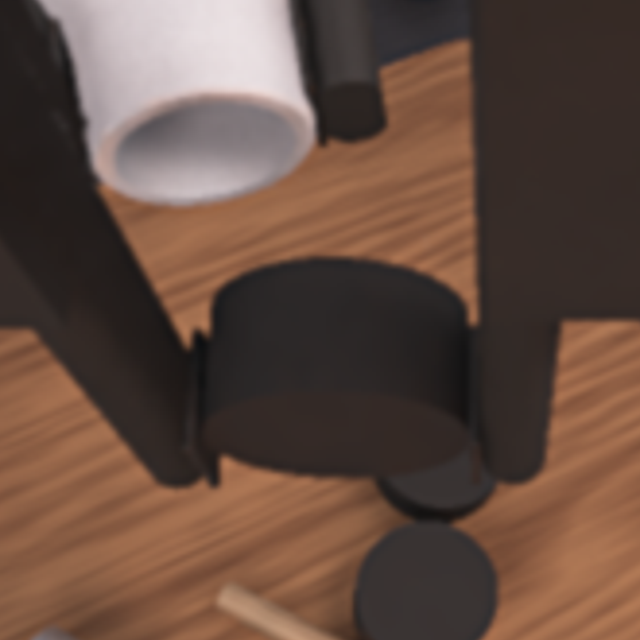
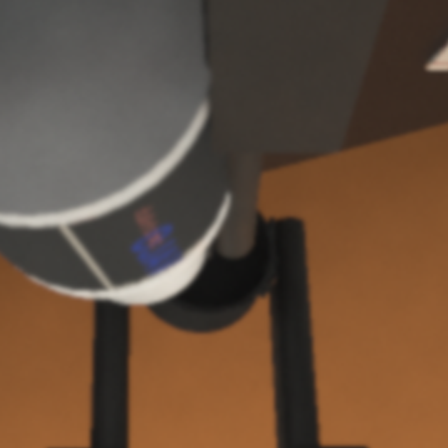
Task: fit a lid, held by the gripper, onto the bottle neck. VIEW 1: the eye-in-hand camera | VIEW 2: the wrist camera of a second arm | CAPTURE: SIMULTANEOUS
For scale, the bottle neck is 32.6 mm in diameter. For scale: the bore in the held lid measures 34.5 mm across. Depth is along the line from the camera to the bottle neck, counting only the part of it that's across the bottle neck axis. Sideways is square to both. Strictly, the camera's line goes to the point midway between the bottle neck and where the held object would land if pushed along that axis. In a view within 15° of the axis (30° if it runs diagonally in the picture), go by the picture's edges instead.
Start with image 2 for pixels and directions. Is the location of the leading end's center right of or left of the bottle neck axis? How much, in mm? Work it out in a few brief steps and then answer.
Leading end at (207, 246), bottle neck at (140, 238)
Gap along the axis ≈ 27.2 mm
Pushed straight on, it lands at (197, 212)
Its miss has a component of 62.6 px right
Scale that way ≈ 4.19 px/mm
Offset = 62.6 / 4.19 = 14.9 mm
So: Right, 14.9 mm
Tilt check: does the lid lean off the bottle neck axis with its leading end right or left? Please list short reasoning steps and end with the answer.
Leading end at (207, 246)
10 mm back along its center line: (202, 259)
If it were straight, that would be at (211, 257)
The difference has a component of 8.3 px left
At about 3.55 px/mm, that's 8.3 / 3.55 = 2.3 mm
Its back end leans asin(2.3 / 10) = 13° that way, so its leading end points right
So: Right
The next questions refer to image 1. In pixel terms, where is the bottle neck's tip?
(206, 152)
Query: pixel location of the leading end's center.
(340, 314)
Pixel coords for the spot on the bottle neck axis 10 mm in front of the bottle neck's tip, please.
(219, 213)
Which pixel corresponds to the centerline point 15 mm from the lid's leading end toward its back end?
(338, 410)
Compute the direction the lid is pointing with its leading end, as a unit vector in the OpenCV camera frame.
[-0.01, -0.94, 0.34]
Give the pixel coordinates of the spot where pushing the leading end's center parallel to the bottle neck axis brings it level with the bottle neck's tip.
(303, 151)
